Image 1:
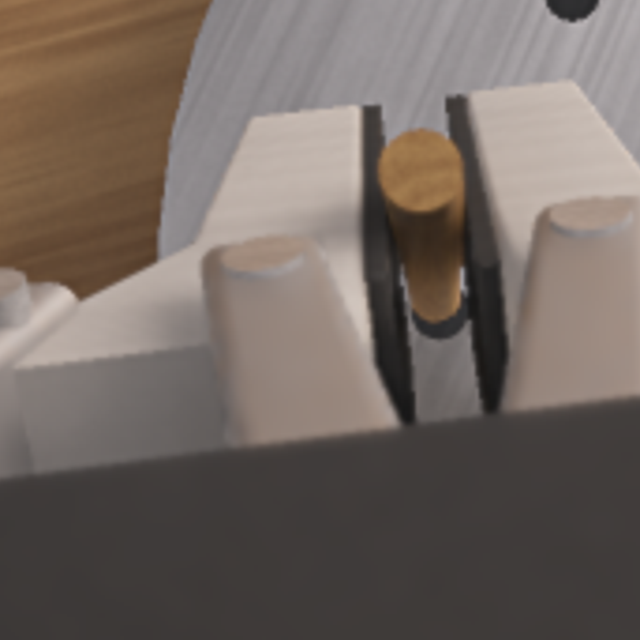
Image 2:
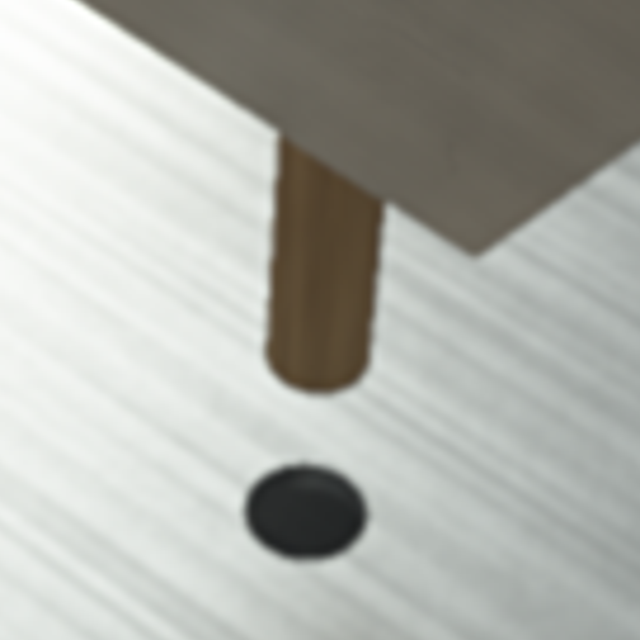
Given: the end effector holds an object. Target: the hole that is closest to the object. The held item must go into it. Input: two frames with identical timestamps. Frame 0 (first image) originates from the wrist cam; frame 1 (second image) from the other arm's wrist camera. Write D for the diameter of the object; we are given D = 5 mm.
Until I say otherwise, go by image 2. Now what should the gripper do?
It's lined up and straight, so guide it straight in.
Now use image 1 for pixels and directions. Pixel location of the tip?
[435, 295]
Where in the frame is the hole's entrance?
[439, 310]
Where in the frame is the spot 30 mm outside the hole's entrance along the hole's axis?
[435, 267]
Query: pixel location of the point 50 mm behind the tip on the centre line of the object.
[423, 194]
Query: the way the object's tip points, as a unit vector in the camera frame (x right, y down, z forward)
[-0.03, 0.25, 0.97]
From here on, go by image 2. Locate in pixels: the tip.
[317, 354]
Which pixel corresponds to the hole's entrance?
[305, 512]
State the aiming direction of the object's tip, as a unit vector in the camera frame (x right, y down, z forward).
[0.00, 0.64, 0.76]
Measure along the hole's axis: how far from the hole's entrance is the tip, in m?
0.012 m
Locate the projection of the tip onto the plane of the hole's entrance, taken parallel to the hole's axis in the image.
[305, 516]
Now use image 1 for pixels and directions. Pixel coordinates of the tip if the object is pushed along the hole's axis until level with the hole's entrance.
[436, 310]
